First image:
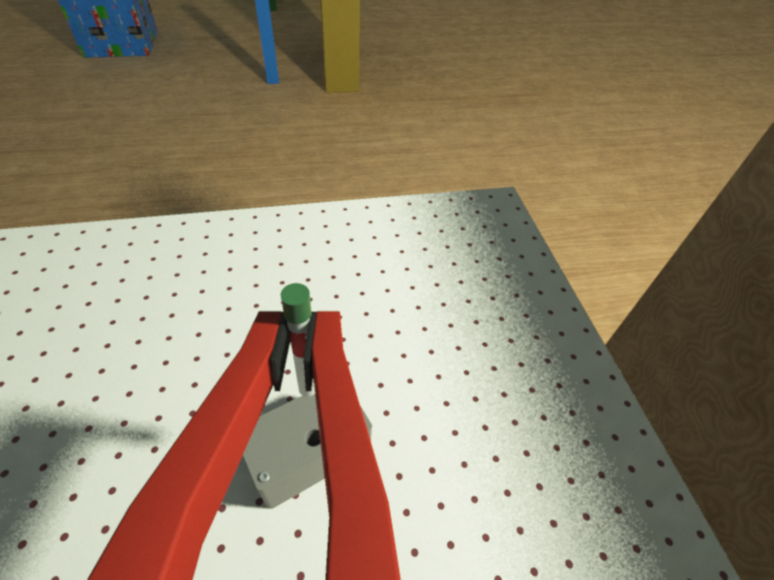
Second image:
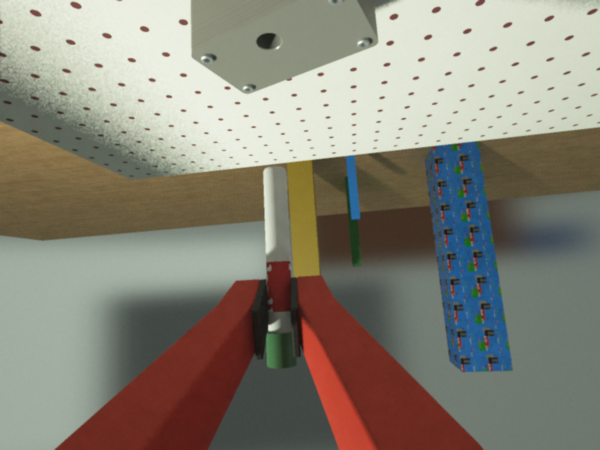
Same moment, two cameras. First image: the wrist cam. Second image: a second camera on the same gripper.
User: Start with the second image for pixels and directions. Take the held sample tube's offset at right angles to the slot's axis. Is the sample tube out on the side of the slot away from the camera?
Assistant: Yes
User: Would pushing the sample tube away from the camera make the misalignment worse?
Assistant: Yes
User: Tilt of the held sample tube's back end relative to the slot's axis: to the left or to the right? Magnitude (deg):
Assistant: Left, 1 degree
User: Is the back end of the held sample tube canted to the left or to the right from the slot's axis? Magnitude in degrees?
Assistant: Left, 1 degree
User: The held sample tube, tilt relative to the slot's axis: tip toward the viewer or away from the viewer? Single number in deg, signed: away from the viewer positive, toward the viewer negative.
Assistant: -1
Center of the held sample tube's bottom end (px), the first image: [307, 389]
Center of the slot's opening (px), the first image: [313, 437]
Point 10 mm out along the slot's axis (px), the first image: [312, 430]
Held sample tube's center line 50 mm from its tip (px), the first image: [299, 328]
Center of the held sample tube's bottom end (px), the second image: [274, 169]
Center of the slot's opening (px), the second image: [269, 41]
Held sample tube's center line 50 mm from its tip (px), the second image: [279, 302]
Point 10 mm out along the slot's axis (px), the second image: [270, 64]
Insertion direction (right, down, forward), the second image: [-0.06, -0.98, 0.16]
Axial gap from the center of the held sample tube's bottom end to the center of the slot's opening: 52.1 mm
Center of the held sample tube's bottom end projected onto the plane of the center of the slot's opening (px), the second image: [268, 46]
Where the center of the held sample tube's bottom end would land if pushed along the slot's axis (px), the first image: [315, 432]
